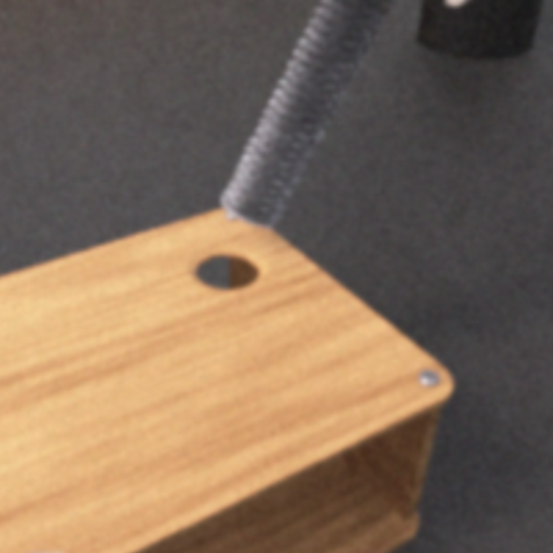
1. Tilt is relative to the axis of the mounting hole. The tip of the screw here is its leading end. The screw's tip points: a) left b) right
a

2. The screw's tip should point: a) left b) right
b

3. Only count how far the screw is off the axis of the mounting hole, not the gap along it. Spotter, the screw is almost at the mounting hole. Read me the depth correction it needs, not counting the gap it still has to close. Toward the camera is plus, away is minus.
+8.5 mm

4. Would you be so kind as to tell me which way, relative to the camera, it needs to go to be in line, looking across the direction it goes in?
Toward the camera

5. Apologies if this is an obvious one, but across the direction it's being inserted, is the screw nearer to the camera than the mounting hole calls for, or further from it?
further

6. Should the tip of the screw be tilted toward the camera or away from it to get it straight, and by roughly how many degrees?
Away from the camera, 7°

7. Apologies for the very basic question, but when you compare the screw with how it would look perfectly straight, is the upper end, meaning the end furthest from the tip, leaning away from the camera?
Yes

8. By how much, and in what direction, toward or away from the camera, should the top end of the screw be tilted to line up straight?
7° toward the camera

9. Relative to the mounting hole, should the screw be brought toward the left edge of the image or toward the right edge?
It should be brought toward the left edge.

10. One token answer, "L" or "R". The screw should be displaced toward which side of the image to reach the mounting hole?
L
